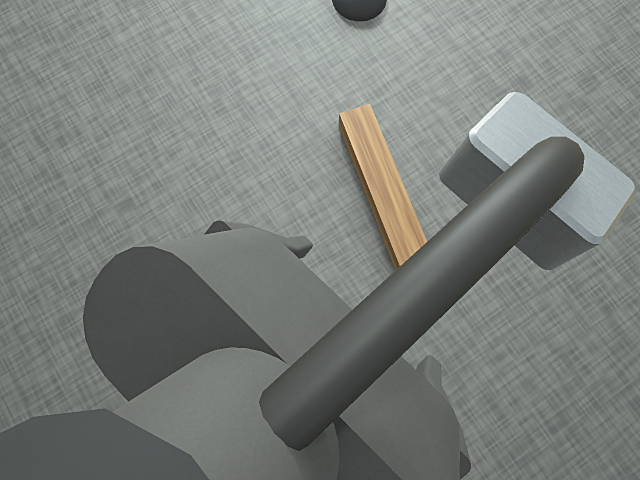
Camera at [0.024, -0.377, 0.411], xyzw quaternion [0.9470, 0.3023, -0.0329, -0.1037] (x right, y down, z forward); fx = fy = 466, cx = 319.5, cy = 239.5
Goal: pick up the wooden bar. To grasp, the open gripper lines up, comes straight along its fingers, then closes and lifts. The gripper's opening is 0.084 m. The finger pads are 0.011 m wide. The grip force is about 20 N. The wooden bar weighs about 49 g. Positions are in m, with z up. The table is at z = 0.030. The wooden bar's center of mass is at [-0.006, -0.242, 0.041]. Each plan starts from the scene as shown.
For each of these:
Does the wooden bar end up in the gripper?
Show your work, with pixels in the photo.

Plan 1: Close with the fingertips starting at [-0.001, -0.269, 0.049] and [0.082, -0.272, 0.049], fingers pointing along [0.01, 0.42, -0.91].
Open fingertips: [371, 212] and [458, 275]
Their height above the table: 0.019 m
Way in: clear.
The fingers overlap it by 0.005 m from their tips.
They meet a corner or a slope.
That's too steep for friction to hold.
Answer: No

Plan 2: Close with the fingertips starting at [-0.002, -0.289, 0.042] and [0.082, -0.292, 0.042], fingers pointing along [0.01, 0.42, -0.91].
Open fingertips: [356, 234] and [441, 296]
Their height above the table: 0.012 m
Way in: clear.
The fingers overlap it by 0.010 m from their tips.
They meet a corner or a slope.
That's too steep for friction to hold.
Answer: No

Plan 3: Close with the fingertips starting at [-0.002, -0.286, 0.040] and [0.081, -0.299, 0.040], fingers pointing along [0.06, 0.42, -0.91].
Open fingertips: [357, 232] and [435, 303]
Their height above the table: 0.010 m
Way in: clear.
The fingers overlap it by 0.010 m from their tips.
They meet a corner or a slope.
That's too steep for friction to hold.
Answer: No

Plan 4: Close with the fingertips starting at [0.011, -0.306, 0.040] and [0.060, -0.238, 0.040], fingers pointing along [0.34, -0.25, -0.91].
Open fingertips: [357, 260] and [453, 228]
Their height above the table: 0.010 m
Way in: clear.
The fingers overlap it by 0.015 m from their tips.
Width at the pads: 0.027 m
Once gripped, the pads press on it head-on.
Weight: about 49 g
Center of mass: [383, 187]
The pads can hold that.
Answer: Yes

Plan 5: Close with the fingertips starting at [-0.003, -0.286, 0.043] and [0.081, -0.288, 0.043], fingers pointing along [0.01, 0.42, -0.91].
Open fingertips: [357, 230] and [443, 292]
Their height above the table: 0.013 m
Way in: clear.
The fingers overlap it by 0.010 m from their tips.
They meet a corner or a slope.
That's too steep for friction to hold.
Answer: No
